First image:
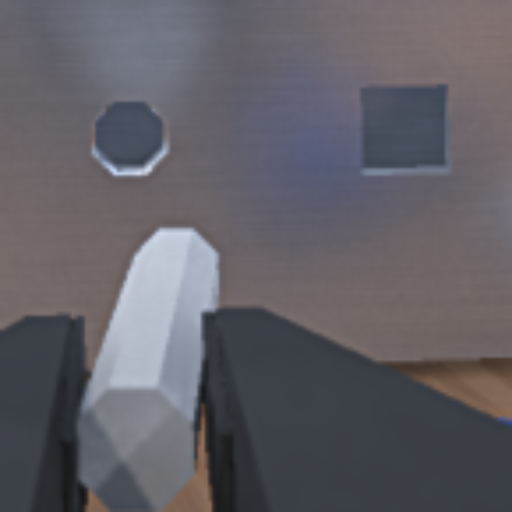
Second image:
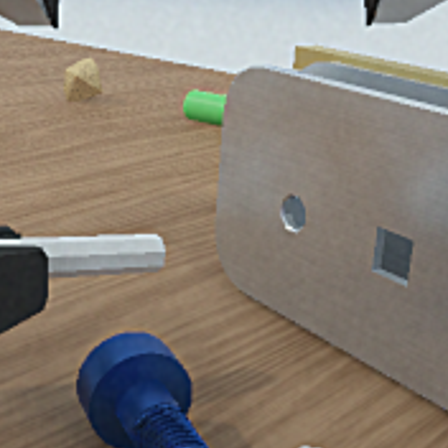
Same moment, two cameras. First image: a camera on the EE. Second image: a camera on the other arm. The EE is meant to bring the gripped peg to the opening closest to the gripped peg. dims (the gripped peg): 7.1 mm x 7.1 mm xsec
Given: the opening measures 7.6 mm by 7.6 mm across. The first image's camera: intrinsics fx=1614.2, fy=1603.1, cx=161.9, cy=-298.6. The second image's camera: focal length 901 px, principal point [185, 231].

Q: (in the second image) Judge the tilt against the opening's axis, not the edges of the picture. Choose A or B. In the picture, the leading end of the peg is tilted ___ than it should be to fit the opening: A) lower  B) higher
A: A
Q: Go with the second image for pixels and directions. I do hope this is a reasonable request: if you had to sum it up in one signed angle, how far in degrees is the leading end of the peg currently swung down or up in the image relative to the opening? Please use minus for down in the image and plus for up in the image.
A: -6.6°
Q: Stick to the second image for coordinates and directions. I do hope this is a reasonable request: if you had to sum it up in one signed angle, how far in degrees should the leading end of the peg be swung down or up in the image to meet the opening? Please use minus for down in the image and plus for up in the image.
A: +6.6°
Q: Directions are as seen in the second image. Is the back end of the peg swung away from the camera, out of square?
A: Yes
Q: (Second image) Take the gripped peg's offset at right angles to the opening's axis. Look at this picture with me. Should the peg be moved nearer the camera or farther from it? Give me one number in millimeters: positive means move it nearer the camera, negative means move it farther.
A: -2.7 mm
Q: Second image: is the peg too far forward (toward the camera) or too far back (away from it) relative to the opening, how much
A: too far forward, 2.7 mm
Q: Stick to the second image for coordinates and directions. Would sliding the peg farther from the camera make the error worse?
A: No
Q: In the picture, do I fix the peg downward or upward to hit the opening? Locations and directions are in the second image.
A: Fix it upward in the picture.
